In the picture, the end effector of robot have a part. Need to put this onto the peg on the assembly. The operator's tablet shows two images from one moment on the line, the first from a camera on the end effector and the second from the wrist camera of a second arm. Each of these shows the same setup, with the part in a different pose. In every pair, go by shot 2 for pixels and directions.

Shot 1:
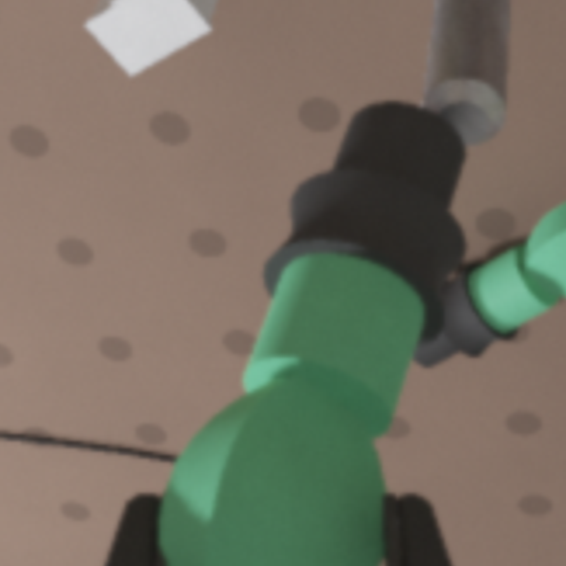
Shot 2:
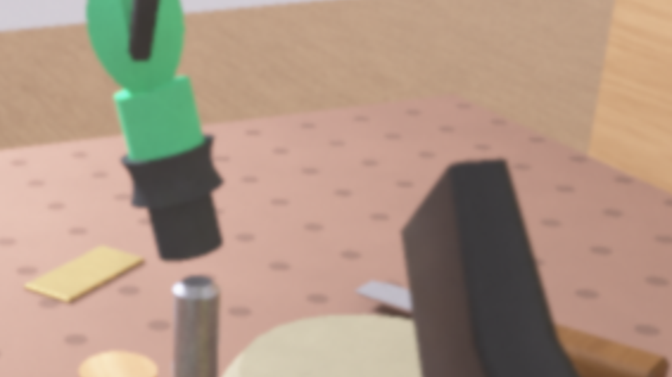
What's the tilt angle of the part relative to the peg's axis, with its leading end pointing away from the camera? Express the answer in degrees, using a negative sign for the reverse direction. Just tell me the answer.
-7
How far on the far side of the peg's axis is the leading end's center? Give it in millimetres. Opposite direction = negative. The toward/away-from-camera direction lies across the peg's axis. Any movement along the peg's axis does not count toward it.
6.6
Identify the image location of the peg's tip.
x=197, y=281
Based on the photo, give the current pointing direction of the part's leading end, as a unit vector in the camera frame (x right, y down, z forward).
[0.25, 0.92, 0.31]

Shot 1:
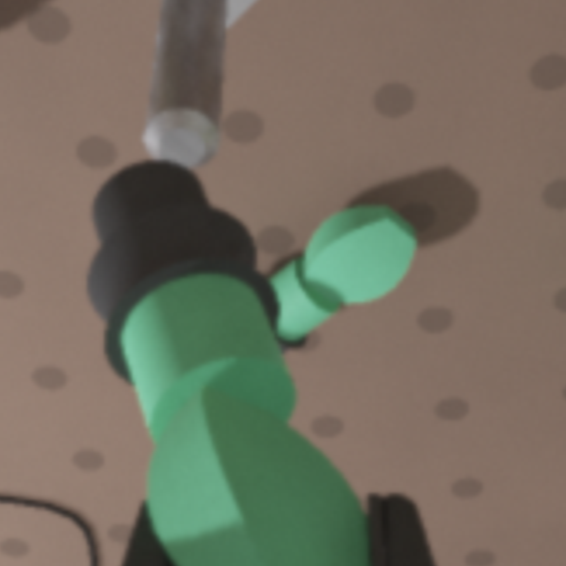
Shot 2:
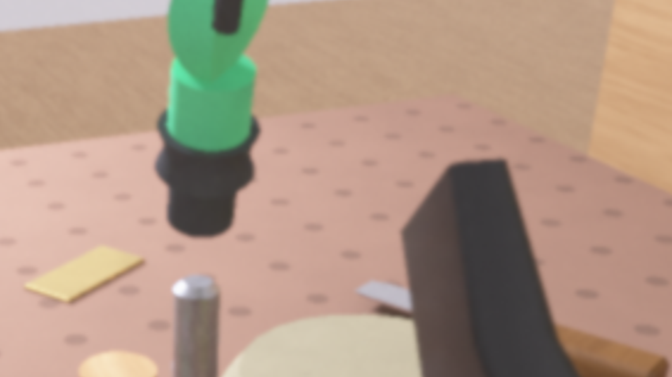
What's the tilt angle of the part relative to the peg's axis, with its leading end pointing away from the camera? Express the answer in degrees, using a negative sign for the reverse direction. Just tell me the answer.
17
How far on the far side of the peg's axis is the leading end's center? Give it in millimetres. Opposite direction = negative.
3.8
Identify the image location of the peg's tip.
x=197, y=281
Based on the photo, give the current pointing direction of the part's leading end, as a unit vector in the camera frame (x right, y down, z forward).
[0.00, 0.72, 0.69]

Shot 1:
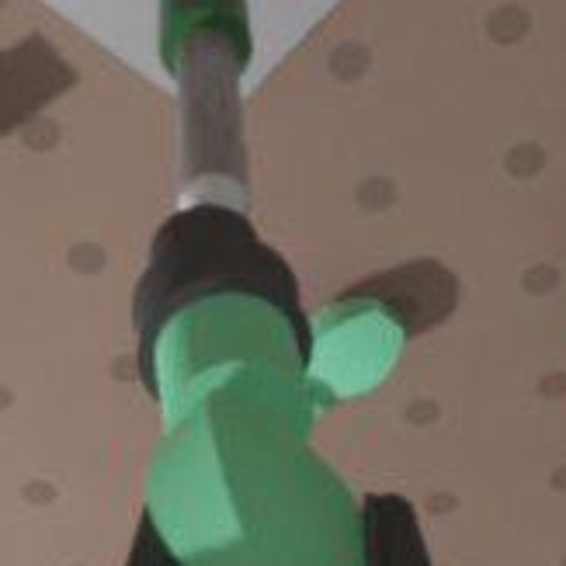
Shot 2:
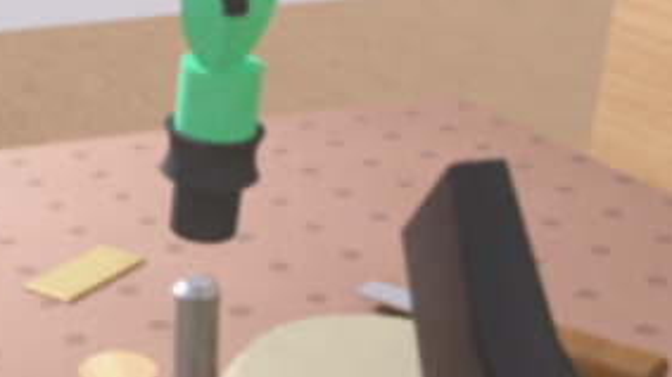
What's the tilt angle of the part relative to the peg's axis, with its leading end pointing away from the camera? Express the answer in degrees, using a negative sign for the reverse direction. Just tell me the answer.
4
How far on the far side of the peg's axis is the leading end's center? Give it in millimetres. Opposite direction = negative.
2.1
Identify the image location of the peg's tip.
x=197, y=281
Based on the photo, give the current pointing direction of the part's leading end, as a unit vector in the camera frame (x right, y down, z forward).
[-0.05, 0.85, 0.52]

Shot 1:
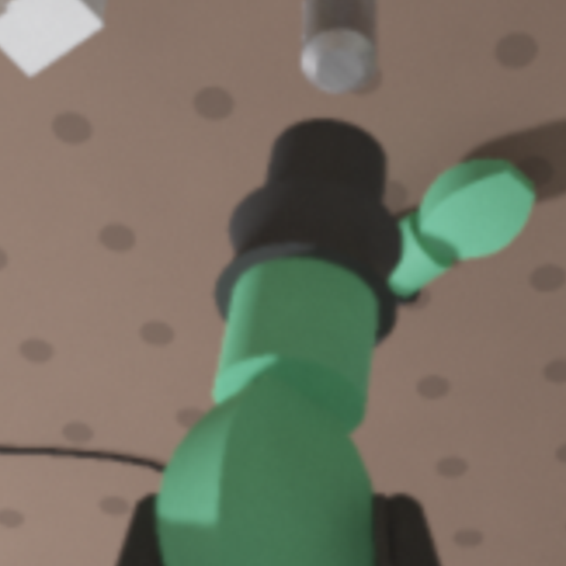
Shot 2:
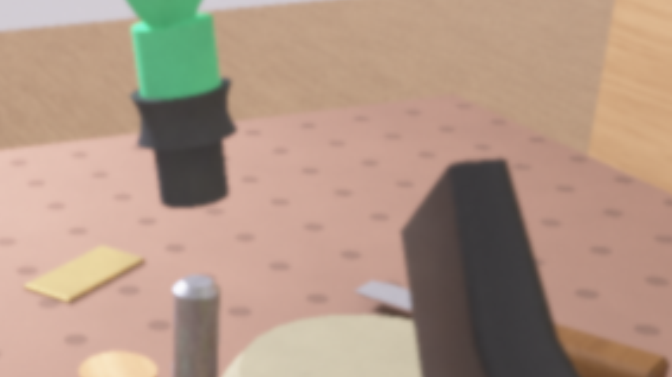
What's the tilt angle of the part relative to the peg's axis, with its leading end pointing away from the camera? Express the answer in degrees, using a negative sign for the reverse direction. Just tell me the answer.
-4
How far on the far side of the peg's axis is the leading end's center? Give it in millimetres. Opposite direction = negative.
1.0
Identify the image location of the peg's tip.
x=197, y=281
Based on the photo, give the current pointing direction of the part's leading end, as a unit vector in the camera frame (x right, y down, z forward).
[0.16, 0.91, 0.37]

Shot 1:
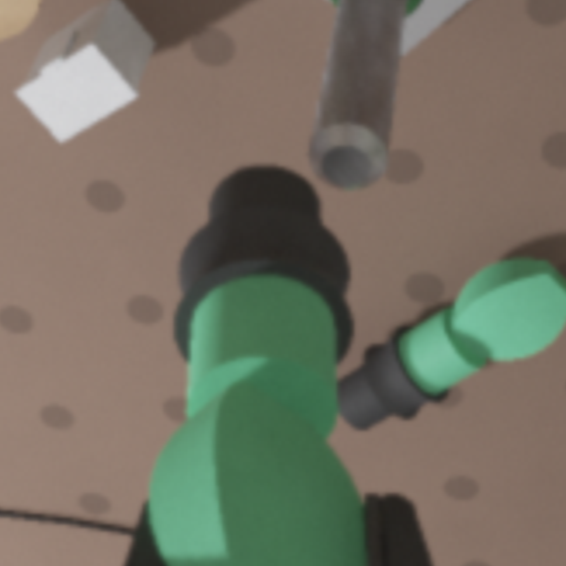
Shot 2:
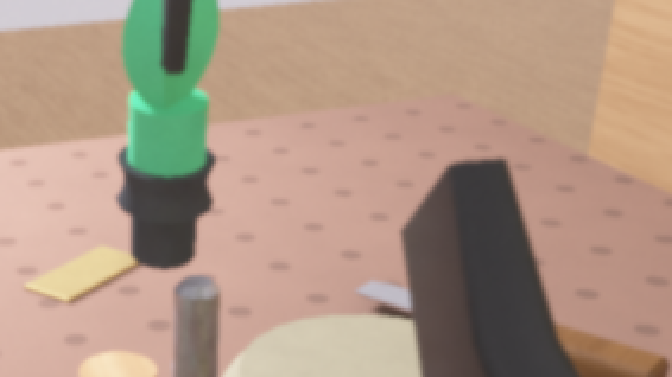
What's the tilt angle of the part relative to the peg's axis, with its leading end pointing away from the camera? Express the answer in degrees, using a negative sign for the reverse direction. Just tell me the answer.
7
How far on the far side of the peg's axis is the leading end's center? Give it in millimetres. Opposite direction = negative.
9.3
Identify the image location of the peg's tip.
x=197, y=281
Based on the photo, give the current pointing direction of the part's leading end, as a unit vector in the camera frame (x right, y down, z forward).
[0.01, 0.82, 0.57]

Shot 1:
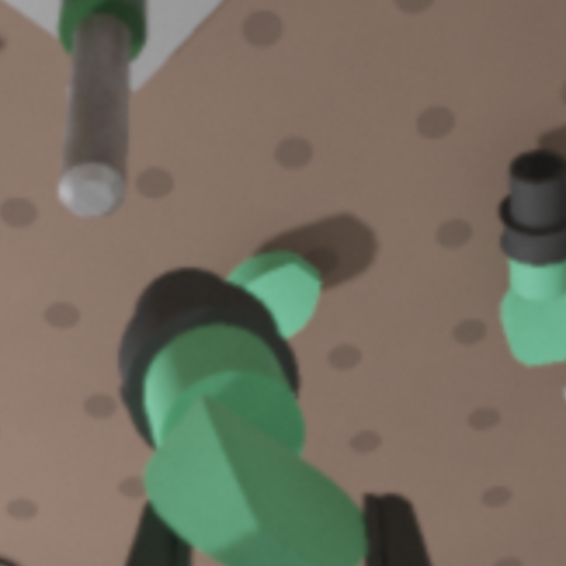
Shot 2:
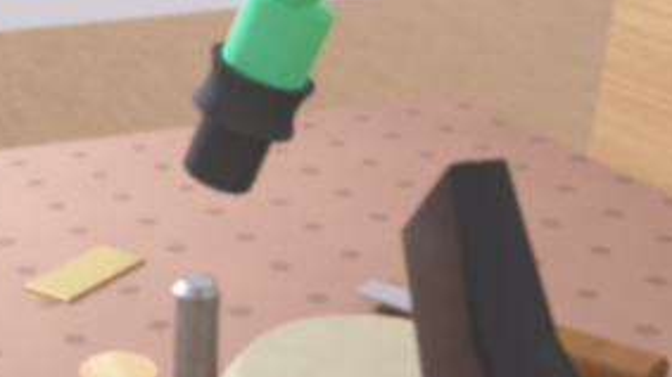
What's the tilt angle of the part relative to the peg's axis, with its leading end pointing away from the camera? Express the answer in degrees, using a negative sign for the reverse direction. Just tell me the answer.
4
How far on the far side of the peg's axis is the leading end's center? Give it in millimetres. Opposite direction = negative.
-14.1
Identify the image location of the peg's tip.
x=197, y=281
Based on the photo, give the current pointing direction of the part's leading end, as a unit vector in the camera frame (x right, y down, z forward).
[-0.32, 0.79, 0.52]
